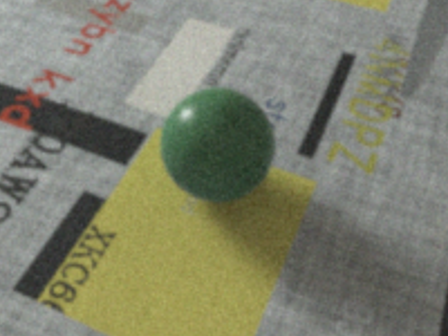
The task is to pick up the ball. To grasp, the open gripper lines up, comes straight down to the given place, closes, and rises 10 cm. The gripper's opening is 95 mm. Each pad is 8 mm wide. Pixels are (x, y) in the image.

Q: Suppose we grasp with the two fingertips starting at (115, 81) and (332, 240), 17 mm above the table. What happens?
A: It's held firmly, and lifts cleanly.
